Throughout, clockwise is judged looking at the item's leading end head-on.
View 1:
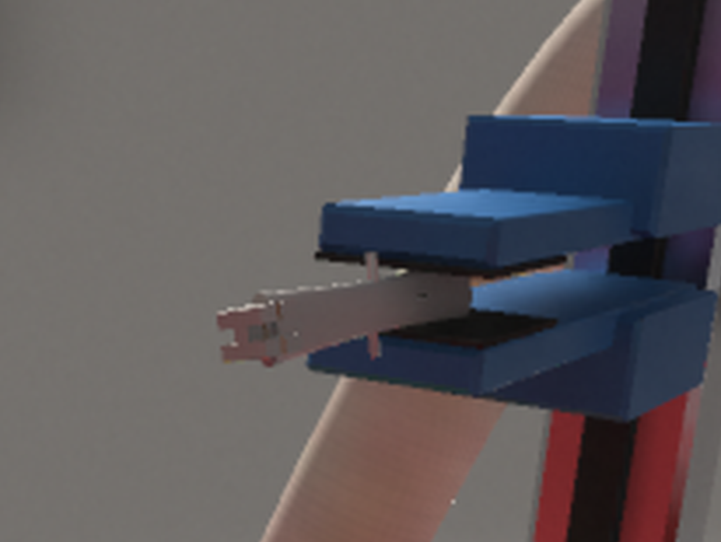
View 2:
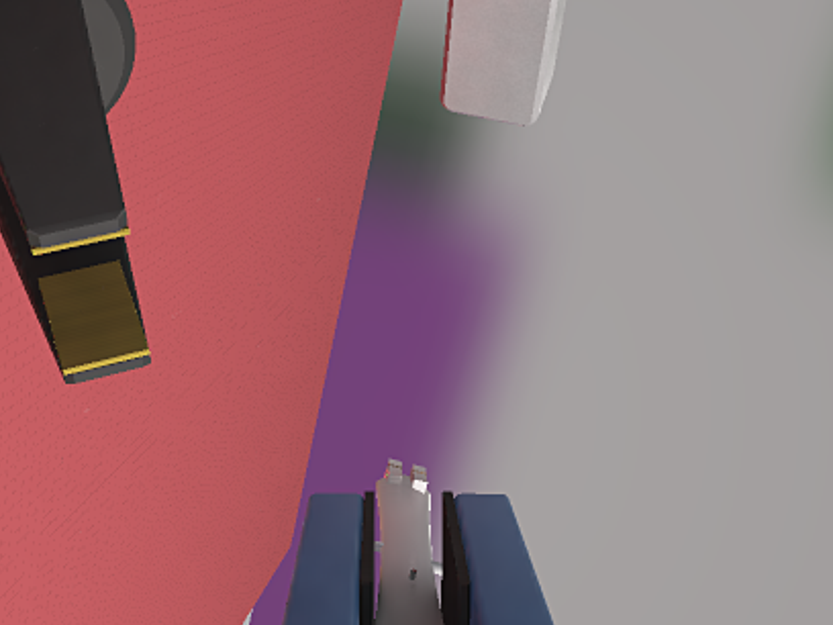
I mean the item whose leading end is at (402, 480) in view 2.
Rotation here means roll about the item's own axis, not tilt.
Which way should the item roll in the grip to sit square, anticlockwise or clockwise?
Clockwise

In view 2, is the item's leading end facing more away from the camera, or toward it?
Away
